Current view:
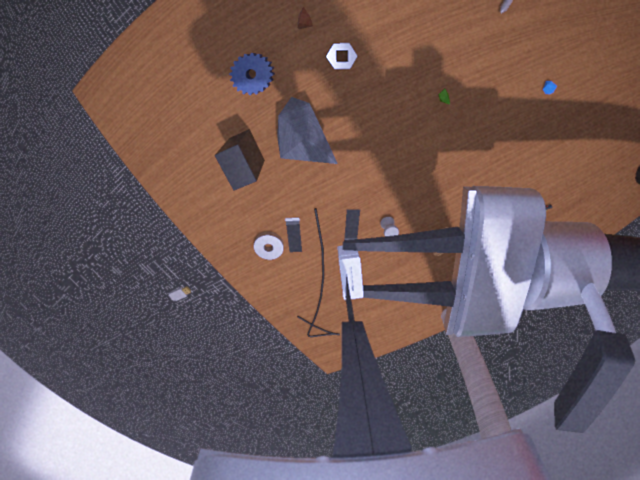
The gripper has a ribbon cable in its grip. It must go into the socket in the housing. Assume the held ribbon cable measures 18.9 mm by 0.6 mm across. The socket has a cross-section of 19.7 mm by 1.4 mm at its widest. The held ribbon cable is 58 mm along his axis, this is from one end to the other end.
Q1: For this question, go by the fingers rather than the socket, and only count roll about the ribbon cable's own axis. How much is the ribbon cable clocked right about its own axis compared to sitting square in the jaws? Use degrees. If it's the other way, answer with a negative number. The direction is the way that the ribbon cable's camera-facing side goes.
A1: 1
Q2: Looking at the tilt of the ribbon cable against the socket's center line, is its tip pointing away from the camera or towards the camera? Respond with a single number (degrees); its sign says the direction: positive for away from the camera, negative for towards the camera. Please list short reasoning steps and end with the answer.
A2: If it were straight, the ribbon cable would be seen about 31° from end-on
It's seen about 31° from end-on
Its tail end leans 31 - 31 = 0°
Answer: 0
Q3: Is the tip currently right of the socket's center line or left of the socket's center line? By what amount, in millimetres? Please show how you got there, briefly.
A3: Tip at [345, 283], socket at [351, 279]
Gap along the axis ≈ 0.2 mm
Pushed straight in, it lands at [345, 282]
Its miss has a component of 6.4 px left
Scale that way ≈ 1.44 px/mm
Offset = 6.4 / 1.44 = 4.4 mm
Answer: Left, 4.4 mm
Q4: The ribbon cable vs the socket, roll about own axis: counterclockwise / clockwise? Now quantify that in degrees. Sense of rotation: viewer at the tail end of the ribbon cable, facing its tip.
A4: Clockwise, 8°
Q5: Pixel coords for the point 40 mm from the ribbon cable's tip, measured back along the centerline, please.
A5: [350, 317]
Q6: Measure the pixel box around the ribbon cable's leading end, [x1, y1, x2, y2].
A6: [344, 271, 346, 294]
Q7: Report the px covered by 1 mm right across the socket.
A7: 1.4
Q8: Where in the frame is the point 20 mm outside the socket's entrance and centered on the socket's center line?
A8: [354, 295]
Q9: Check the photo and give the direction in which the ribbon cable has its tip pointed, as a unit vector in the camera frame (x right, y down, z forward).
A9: [0.00, -0.38, 0.92]
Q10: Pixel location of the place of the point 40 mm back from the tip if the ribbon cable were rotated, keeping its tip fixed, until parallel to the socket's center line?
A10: [350, 317]
